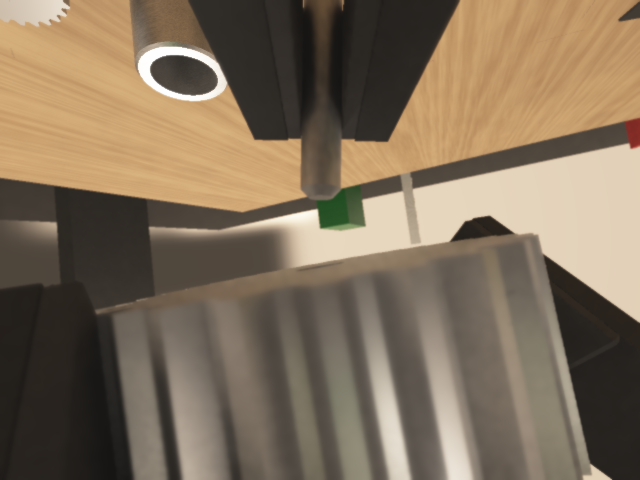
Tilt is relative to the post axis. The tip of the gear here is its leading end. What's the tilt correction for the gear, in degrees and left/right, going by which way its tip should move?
11° right
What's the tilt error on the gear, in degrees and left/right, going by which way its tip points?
11° left
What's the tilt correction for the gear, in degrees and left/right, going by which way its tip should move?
11° right
